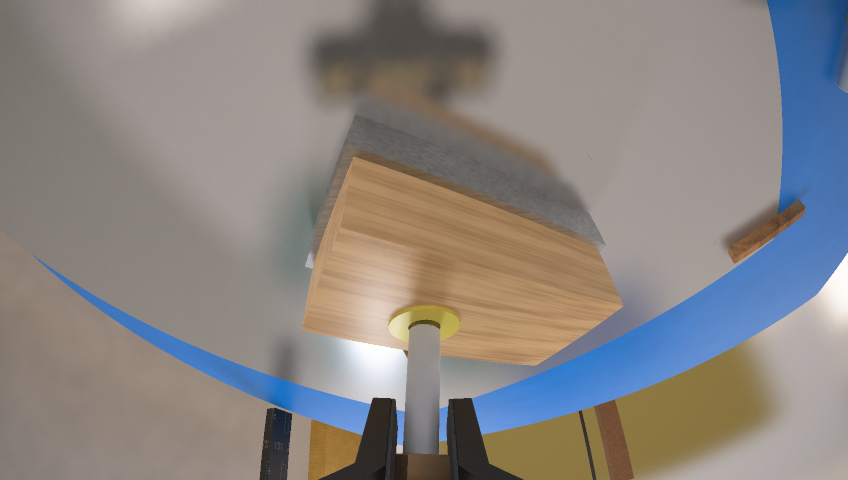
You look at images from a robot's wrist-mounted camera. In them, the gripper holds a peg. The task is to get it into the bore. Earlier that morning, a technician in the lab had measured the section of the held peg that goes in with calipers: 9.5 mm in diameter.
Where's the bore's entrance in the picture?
(424, 327)
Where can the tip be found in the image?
(424, 329)
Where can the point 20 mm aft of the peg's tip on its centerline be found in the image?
(422, 393)
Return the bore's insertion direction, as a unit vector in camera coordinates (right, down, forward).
[-0.05, -0.73, 0.68]
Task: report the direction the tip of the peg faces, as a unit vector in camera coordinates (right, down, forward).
[0.03, -0.78, 0.63]
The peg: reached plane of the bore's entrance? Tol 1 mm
Yes
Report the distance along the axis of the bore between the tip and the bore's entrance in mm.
0.6 mm
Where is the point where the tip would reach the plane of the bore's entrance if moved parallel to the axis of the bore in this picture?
(424, 327)
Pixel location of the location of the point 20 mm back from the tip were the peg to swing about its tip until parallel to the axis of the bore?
(428, 392)
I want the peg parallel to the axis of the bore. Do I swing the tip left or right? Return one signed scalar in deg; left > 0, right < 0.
5
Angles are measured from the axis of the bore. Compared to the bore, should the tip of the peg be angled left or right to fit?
Left.
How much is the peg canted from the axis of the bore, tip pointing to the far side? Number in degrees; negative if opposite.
-4
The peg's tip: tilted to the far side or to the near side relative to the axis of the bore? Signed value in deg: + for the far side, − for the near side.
-4
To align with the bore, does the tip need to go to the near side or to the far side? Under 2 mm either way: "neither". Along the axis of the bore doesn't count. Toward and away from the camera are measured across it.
neither
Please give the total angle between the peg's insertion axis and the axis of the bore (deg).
7
